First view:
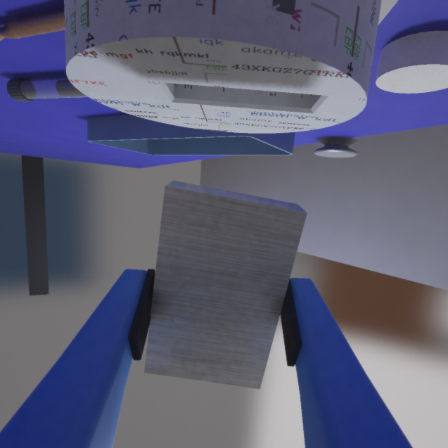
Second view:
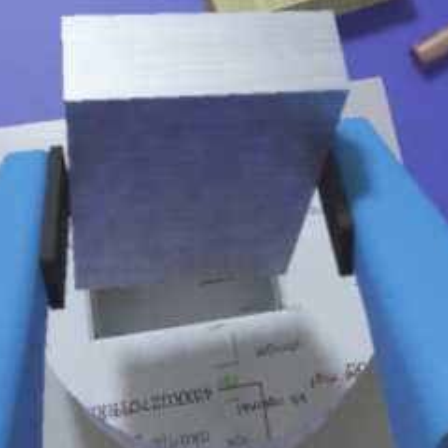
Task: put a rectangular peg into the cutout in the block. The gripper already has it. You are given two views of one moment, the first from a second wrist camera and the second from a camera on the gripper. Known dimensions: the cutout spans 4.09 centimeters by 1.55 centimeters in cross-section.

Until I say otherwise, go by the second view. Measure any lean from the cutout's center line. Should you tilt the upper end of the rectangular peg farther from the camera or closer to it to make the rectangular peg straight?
closer
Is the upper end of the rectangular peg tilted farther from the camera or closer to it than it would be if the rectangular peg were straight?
farther
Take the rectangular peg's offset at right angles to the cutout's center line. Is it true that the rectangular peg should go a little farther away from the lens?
No
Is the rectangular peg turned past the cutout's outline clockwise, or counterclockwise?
clockwise
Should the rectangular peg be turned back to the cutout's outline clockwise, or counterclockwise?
counterclockwise
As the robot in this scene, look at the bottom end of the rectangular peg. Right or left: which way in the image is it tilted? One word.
left
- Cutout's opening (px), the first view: (242, 99)
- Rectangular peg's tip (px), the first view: (236, 195)
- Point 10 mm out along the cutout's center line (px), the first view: (240, 137)
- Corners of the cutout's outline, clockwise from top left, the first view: (162, 83), (323, 96), (310, 112), (174, 101)
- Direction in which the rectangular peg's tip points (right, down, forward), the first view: [0.19, -0.92, -0.35]
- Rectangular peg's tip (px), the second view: (179, 247)
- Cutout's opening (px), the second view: (185, 288)
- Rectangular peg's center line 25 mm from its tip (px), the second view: (188, 183)
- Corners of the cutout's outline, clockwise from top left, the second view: (86, 268), (272, 239), (284, 308), (93, 339)
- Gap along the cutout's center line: 26 mm
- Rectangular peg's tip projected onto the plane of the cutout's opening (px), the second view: (183, 283)
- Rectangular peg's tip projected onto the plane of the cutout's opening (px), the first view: (243, 100)
